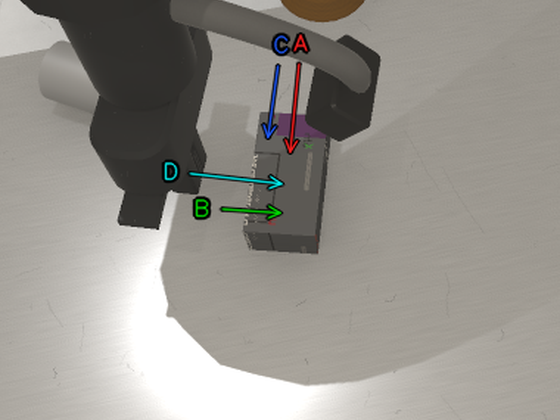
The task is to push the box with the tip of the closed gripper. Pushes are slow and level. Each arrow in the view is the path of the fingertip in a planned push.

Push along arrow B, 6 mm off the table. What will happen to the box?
It slides, and turns counterclockwise by about 20° (seen from above).
